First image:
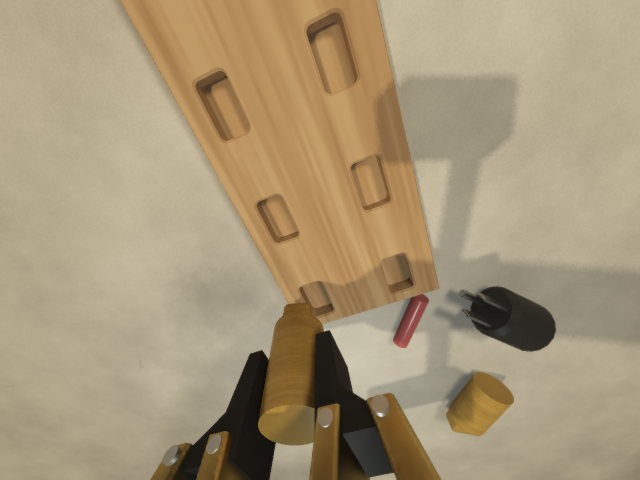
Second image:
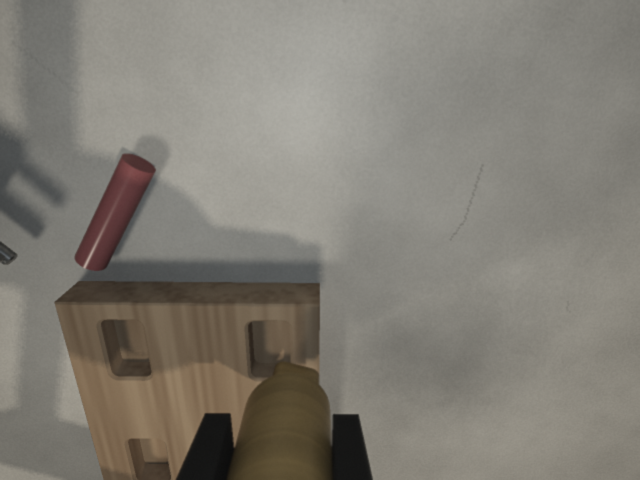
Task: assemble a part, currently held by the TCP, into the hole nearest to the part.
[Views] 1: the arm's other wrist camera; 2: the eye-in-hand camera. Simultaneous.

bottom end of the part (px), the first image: (300, 318)
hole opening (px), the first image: (316, 300)
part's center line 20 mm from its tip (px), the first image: (298, 353)
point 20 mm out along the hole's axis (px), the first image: (316, 325)
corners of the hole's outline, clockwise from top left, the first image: (297, 288), (320, 280), (334, 311), (313, 318)
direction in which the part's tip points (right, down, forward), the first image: [-0.04, -0.48, 0.87]
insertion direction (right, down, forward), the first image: [0.00, -0.40, 0.92]
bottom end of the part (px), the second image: (289, 394)
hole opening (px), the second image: (269, 352)
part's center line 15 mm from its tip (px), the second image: (285, 431)
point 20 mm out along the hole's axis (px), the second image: (261, 395)
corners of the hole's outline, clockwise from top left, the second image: (246, 322), (289, 322), (290, 379), (250, 379)
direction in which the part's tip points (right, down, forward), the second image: [0.00, -0.29, 0.96]
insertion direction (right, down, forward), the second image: [0.00, -0.38, 0.92]
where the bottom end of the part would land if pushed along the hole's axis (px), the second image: (292, 361)
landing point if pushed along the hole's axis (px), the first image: (302, 299)

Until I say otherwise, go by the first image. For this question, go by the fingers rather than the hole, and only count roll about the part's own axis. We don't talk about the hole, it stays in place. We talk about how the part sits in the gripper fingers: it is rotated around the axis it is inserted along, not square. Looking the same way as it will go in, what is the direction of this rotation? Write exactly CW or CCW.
CW

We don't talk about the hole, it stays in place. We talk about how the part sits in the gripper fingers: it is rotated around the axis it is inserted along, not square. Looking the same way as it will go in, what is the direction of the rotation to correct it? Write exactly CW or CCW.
CCW

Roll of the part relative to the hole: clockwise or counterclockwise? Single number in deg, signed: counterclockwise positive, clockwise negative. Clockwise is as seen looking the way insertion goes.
-16

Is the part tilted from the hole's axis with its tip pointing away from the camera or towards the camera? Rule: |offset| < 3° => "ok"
towards

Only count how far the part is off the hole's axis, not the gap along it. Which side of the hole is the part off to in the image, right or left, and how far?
Left, 8.4 mm

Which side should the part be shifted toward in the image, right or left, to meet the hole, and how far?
Right, 8.4 mm

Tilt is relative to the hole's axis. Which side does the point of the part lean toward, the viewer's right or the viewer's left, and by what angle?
The viewer's left, 2°

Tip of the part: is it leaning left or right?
Left.

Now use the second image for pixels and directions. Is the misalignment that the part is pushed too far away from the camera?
Yes

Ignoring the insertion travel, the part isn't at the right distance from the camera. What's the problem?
It's too far from the camera.
